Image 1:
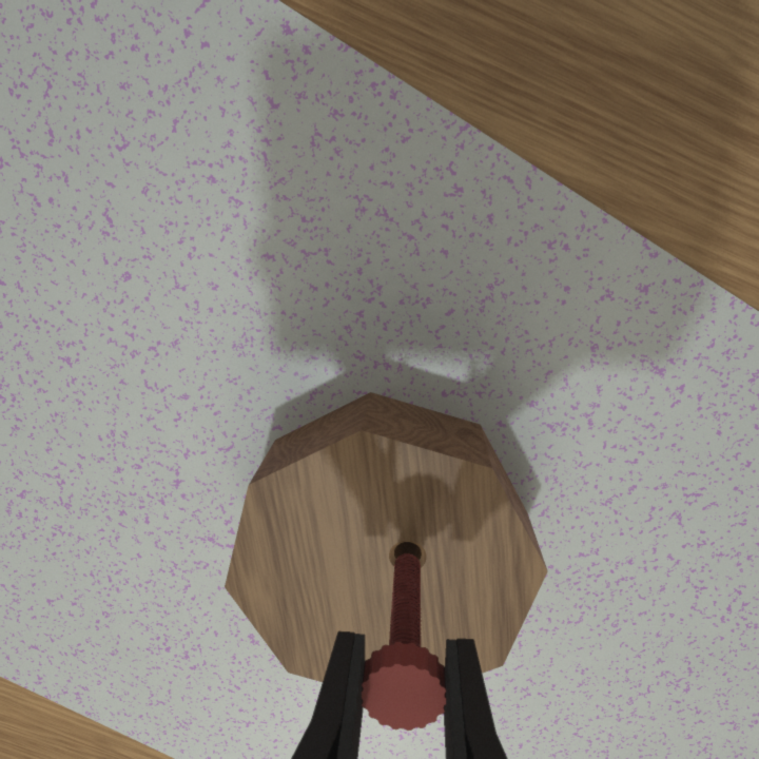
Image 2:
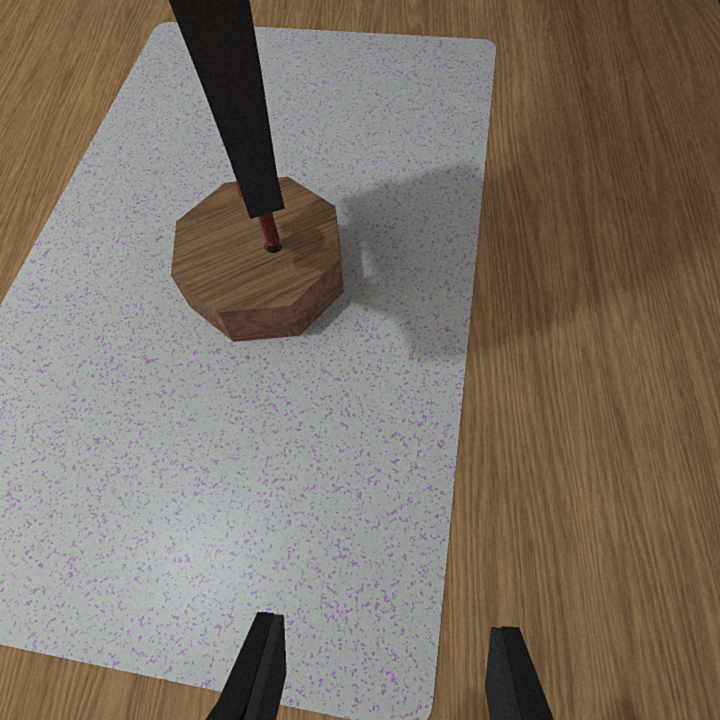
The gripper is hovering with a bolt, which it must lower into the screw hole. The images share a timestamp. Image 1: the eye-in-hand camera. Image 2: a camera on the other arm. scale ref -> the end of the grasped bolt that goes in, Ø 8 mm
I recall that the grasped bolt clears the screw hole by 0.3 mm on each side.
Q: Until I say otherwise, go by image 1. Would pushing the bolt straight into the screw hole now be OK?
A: Yes. It's lined up and straight, so push it straight in.
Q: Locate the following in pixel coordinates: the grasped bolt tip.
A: x=407, y=564
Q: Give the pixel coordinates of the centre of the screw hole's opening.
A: x=407, y=556
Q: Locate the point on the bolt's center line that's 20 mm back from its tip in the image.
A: x=405, y=612
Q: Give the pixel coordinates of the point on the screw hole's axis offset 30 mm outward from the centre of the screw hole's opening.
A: x=405, y=630
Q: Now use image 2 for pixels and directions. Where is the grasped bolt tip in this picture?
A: x=272, y=241
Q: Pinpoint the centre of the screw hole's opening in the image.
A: x=274, y=245
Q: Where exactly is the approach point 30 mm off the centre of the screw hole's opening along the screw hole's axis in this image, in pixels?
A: x=263, y=207
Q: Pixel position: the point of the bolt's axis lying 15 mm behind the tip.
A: x=267, y=222
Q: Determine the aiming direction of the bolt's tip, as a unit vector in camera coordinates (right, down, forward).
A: [0.05, 0.46, 0.89]
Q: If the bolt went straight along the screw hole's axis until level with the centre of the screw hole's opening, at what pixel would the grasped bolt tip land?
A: x=274, y=245
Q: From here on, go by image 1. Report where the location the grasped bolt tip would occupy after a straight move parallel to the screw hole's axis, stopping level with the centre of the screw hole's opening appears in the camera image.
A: x=407, y=556
